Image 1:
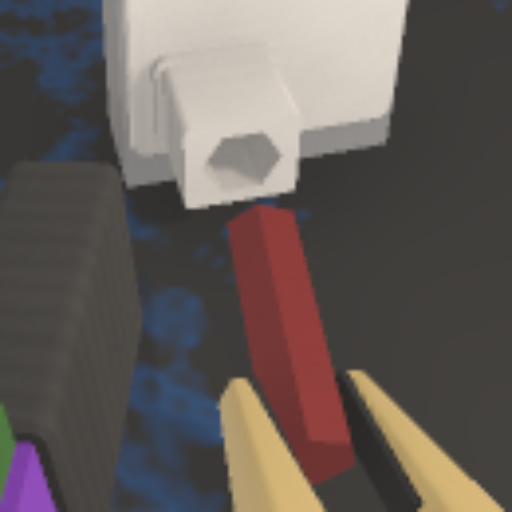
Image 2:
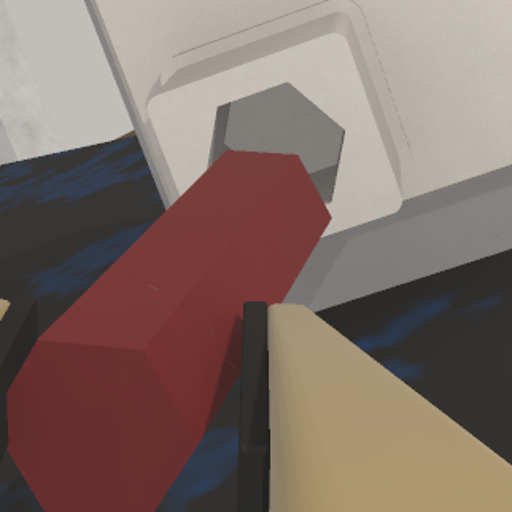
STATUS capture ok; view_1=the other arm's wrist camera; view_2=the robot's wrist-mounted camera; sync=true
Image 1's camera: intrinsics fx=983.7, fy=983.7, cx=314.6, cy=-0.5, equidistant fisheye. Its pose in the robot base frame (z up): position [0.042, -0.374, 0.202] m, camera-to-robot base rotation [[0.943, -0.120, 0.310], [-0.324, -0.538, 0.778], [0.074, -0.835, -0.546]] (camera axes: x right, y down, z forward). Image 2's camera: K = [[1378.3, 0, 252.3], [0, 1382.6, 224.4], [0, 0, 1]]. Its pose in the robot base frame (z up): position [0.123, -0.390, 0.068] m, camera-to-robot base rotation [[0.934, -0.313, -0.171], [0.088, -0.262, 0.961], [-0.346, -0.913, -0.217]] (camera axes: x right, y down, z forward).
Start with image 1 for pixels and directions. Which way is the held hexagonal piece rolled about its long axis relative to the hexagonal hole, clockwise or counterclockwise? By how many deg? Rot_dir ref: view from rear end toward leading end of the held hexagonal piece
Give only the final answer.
clockwise, 21°
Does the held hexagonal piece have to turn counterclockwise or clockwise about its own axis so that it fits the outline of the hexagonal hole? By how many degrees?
counterclockwise, 21°
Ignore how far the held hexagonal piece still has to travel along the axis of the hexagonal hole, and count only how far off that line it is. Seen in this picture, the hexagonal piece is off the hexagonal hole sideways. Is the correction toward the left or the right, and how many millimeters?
Toward the right, 2 mm
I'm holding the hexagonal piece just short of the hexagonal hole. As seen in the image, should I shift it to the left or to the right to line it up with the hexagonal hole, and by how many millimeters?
To the right, 2 mm
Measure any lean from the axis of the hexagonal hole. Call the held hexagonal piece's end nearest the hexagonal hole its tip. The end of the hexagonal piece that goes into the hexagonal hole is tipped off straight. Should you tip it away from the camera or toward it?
toward
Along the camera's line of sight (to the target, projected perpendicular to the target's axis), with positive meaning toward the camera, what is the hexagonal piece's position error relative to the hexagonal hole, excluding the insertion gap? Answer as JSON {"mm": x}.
{"mm": -2}
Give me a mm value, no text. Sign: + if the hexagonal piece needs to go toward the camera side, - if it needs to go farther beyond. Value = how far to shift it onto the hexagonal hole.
2
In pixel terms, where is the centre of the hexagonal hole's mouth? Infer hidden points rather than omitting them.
x=242, y=162
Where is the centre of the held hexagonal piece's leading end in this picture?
x=262, y=230
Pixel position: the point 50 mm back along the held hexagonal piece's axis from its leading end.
x=299, y=403
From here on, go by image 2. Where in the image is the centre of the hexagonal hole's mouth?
x=274, y=154
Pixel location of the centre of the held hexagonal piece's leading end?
x=261, y=212
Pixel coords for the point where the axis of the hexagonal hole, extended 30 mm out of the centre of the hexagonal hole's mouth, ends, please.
x=256, y=208
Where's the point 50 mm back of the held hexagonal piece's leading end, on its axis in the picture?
x=144, y=364
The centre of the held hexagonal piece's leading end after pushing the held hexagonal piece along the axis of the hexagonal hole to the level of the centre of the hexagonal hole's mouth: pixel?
x=273, y=174
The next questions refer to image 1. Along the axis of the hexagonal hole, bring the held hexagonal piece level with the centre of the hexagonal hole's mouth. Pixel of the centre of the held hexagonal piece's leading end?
x=237, y=170
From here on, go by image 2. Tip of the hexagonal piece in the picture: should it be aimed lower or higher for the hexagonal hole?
lower
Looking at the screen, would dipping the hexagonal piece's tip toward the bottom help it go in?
Yes
